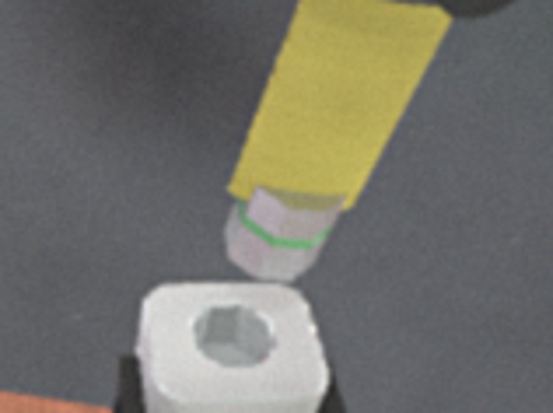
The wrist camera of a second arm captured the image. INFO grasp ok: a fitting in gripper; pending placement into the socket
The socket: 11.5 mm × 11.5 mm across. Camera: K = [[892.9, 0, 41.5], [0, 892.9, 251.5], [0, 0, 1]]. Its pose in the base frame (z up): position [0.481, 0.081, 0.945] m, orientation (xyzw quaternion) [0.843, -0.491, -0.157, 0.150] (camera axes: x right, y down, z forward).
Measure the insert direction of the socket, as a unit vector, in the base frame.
[-0.84, -0.39, -0.38]
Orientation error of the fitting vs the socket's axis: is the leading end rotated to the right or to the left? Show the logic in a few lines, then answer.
Leading end at (266, 249)
30 mm back along its center line: (350, 65)
If it were straight, that would be at (317, 61)
The difference has a component of 33.1 px to the right
At about 9.5 px/mm, that's 33.1 / 9.5 = 3.5 mm
Its rear end leans asin(3.5 / 30) = 7° that way, so its leading end points to the left
So: left
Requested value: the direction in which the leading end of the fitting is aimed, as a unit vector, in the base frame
[-0.88, -0.28, -0.38]
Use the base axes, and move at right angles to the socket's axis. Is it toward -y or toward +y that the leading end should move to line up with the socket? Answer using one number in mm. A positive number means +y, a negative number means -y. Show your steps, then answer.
Move to the right ≈ -1.5 mm, along [0.34, -0.92, 0.20]
Move further from the camera ≈ -0.6 mm, along [0.43, -0.04, -0.90]
y: -1.5 × -0.92 + -0.6 × -0.04 = 1.4 mm
So: +1.4
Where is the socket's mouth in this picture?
(232, 333)
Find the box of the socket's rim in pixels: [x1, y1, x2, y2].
[192, 303, 273, 365]
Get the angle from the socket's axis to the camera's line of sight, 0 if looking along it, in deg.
39°
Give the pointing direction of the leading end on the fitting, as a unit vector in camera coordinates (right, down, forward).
[-0.12, 0.67, 0.74]
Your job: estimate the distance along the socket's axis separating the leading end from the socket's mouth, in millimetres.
18.1 mm
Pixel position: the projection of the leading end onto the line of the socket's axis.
(254, 250)
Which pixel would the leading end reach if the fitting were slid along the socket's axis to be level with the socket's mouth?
(243, 333)
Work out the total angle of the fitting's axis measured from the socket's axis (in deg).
7°
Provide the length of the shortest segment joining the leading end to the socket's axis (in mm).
1.7 mm
